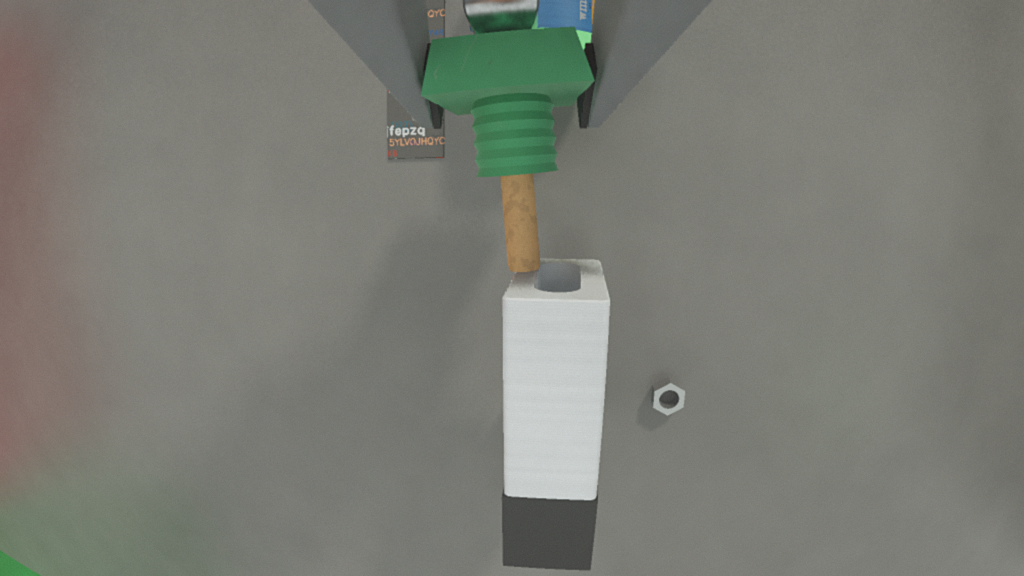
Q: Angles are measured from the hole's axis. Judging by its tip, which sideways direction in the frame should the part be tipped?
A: Left

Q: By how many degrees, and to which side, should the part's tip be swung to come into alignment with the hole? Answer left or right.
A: 5 degrees, left

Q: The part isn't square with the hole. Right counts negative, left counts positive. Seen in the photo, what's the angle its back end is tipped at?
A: 5°

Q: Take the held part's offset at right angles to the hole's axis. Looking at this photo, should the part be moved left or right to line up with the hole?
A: It should be moved right.

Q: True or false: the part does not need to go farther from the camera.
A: True

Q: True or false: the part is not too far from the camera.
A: False
